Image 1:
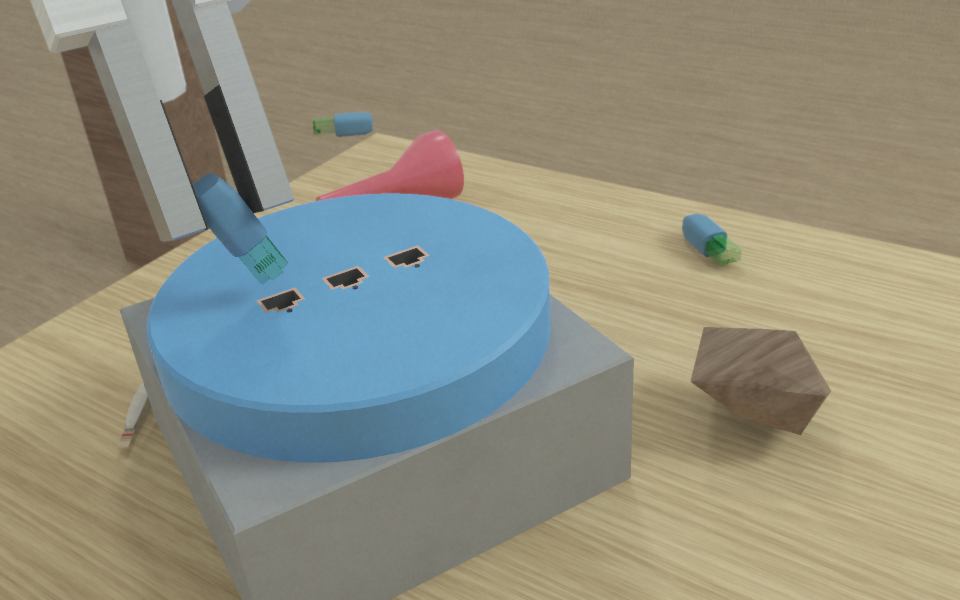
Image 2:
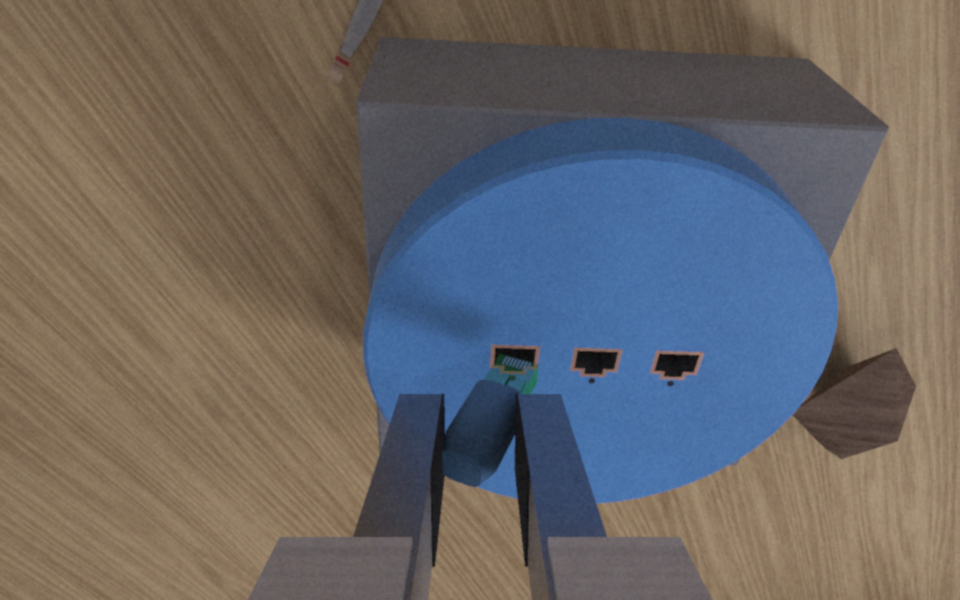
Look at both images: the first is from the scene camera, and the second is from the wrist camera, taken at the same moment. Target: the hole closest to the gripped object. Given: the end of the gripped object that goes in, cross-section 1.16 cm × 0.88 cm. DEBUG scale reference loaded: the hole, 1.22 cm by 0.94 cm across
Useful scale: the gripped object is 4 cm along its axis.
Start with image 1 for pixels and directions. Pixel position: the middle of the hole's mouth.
[280, 300]

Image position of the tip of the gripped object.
[272, 270]

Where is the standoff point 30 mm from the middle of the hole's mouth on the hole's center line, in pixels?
[264, 223]

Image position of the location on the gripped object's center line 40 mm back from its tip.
[203, 186]

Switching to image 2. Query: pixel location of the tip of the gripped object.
[518, 367]

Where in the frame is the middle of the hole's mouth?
[514, 357]

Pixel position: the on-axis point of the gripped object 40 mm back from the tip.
[461, 468]

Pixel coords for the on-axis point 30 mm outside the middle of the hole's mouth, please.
[519, 434]

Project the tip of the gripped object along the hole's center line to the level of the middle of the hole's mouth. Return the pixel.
[517, 345]

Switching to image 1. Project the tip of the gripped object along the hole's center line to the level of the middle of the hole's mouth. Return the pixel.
[277, 293]

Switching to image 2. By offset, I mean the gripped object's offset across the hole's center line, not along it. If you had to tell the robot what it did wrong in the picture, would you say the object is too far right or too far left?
I'd say it's too far right.

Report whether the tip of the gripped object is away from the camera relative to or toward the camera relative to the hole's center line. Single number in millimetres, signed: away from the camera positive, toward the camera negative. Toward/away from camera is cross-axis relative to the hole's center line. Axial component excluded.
-4.6

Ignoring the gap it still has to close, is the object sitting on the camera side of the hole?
Yes

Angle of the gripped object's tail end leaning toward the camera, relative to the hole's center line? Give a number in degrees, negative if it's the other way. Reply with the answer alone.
5

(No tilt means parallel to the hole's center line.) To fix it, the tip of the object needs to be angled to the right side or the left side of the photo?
It needs to be angled to the left side.

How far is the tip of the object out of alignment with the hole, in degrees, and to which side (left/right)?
23 degrees, right
